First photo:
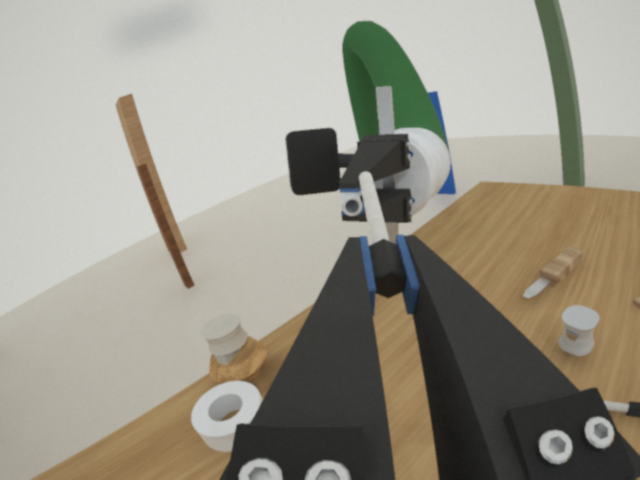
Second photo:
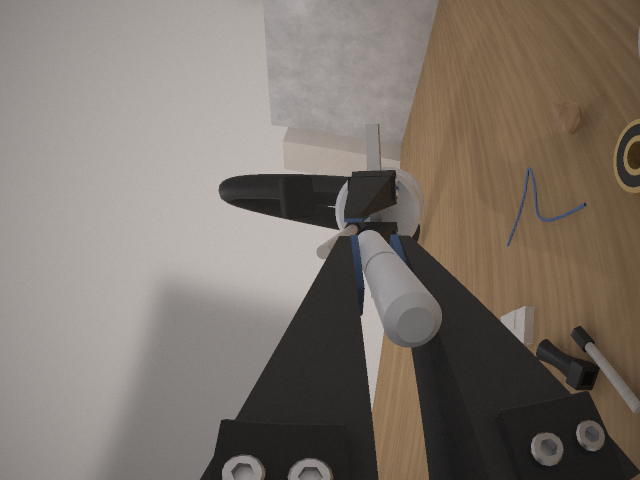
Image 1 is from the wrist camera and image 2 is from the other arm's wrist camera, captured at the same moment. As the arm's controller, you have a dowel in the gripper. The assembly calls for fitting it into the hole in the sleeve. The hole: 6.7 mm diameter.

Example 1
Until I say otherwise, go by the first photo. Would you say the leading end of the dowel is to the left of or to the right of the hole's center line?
Right
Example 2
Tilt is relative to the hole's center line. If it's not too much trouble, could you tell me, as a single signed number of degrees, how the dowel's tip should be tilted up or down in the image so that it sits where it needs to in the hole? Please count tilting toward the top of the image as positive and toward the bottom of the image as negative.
-15°
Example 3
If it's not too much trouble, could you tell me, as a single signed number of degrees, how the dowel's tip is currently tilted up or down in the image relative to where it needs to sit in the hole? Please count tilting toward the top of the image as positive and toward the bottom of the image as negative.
+15°
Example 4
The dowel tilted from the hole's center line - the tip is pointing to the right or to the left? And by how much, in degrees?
Left, 1 degree
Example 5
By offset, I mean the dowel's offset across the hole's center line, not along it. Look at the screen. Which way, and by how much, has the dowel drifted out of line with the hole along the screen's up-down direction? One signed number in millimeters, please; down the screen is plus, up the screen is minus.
-15.9 mm
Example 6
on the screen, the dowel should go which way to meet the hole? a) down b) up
a
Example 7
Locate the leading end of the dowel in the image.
(365, 177)
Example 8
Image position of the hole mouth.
(352, 206)
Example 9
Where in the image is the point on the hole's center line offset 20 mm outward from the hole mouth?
(354, 216)
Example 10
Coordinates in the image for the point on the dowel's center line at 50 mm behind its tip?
(380, 242)
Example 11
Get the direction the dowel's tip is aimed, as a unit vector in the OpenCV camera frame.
[0.02, -0.54, 0.84]
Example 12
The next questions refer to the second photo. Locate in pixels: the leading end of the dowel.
(323, 252)
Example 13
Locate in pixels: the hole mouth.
(369, 244)
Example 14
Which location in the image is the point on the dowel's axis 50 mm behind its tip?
(350, 231)
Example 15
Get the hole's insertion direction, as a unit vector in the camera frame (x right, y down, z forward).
[-0.02, 0.18, -0.98]
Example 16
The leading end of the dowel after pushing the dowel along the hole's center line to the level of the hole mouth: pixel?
(322, 262)
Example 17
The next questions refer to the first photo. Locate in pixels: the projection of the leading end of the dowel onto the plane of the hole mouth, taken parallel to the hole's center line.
(362, 173)
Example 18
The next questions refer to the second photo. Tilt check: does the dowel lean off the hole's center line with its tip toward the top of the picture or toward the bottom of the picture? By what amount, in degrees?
Down, 1 degree
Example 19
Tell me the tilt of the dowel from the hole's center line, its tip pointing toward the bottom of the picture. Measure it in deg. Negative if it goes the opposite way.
1
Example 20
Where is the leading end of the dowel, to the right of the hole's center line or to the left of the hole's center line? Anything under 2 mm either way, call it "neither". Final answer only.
Left
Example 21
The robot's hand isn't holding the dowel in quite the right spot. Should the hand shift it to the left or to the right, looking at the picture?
It should shift it to the right.
